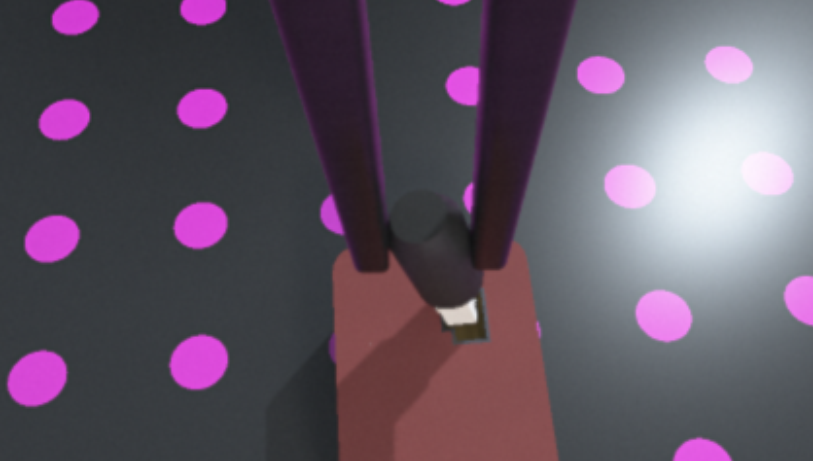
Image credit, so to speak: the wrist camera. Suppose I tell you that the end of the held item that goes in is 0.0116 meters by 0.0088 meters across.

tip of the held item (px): (461, 299)
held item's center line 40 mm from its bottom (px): (425, 229)
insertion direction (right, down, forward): [-0.01, 0.43, 0.90]
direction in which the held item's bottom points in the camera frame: [0.21, 0.33, 0.92]
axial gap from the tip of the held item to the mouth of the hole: 0.0031 m
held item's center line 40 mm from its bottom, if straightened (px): (472, 209)
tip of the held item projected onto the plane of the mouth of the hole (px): (460, 305)

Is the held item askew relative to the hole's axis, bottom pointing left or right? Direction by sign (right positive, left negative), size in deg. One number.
11

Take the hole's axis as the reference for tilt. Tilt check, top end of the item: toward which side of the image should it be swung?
Right

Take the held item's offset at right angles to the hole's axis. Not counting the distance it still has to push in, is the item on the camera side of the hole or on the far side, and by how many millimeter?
On the far side, 2.4 mm.

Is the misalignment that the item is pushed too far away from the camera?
Yes

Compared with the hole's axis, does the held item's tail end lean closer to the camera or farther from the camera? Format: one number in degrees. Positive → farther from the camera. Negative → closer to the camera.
-7

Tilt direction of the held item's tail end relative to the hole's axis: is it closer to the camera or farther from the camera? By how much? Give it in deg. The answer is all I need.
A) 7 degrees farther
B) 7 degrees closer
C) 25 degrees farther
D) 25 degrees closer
B
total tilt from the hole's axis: 14 degrees
